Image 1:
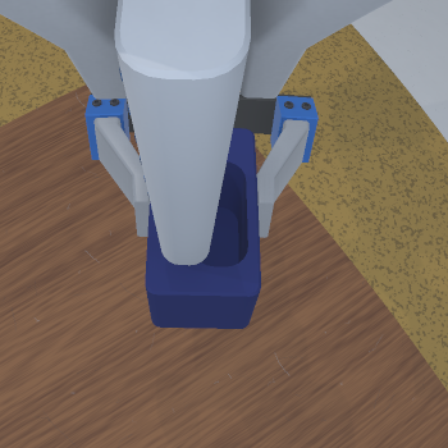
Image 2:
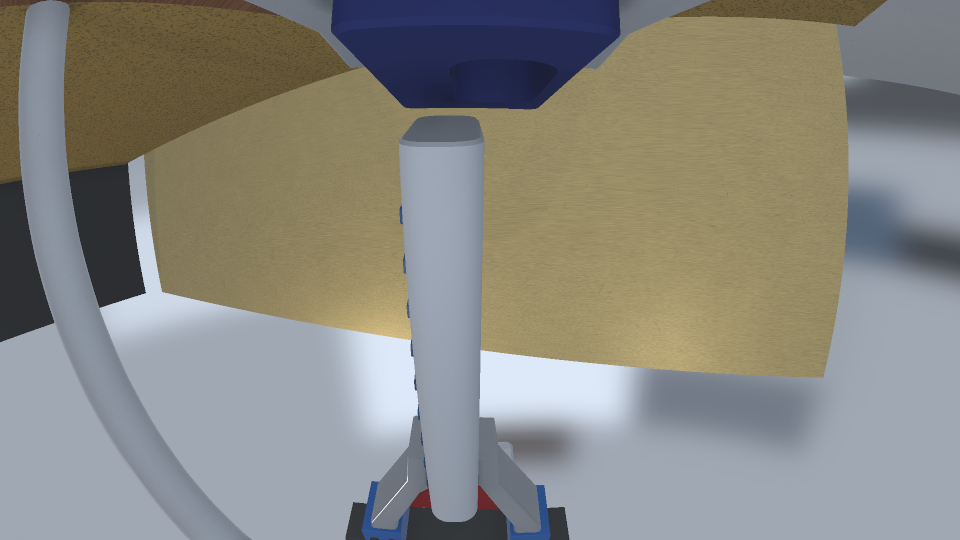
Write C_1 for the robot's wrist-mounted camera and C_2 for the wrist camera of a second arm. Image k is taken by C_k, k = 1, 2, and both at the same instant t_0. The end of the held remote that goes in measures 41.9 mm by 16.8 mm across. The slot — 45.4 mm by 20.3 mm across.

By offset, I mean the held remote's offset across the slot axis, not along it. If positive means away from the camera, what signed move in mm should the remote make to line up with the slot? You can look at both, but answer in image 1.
+4.3 mm
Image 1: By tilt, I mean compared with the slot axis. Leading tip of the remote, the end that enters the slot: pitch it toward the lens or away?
Toward the lens
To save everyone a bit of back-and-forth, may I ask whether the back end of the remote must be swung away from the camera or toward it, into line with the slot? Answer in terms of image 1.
Away
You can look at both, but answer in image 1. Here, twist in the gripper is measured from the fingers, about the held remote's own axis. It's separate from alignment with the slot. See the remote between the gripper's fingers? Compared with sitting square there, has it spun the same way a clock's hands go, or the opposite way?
It has spun the same way as a clock's hands, by 2°.
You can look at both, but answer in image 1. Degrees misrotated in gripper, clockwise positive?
+2°
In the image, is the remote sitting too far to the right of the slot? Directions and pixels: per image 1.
No
